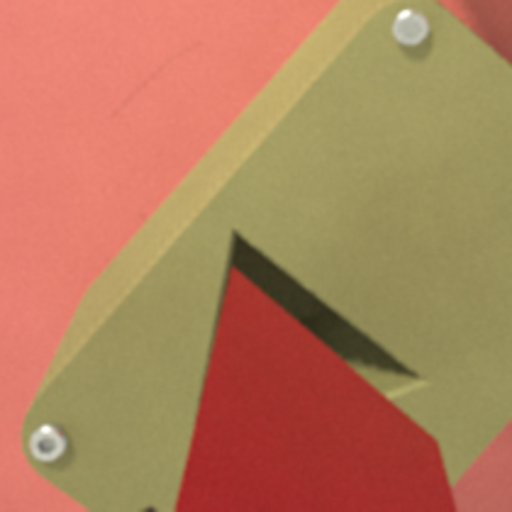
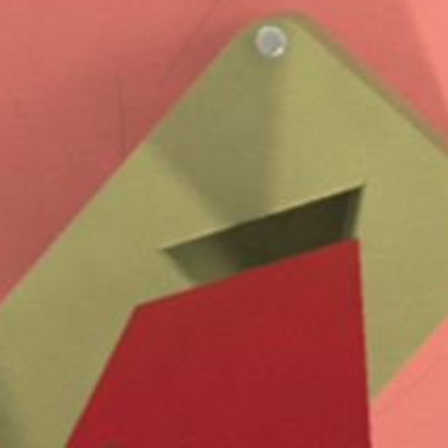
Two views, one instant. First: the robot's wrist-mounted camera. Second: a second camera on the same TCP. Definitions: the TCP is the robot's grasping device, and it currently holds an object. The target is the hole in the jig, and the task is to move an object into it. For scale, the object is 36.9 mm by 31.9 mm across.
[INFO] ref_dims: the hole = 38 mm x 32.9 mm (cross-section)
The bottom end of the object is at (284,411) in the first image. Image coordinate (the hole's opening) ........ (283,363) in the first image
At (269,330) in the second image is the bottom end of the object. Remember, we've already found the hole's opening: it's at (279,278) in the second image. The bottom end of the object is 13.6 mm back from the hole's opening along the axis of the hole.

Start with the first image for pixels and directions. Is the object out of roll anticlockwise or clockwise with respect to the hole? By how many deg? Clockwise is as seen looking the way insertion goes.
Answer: 0.0 deg

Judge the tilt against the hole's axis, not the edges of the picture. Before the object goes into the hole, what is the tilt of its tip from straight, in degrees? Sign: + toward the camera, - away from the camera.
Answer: -6.7°

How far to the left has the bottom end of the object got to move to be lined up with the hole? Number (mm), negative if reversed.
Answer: 0.1

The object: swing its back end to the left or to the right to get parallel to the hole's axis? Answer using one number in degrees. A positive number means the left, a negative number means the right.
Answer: -1.1

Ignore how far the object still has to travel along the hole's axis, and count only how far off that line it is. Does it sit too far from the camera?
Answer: No.

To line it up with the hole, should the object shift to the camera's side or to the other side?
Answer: the other side
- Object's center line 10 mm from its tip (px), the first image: (281,458)
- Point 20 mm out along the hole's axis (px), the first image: (282,461)
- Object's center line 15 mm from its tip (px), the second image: (258,399)
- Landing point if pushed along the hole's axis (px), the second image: (278,291)
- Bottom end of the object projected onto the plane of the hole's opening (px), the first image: (284,350)
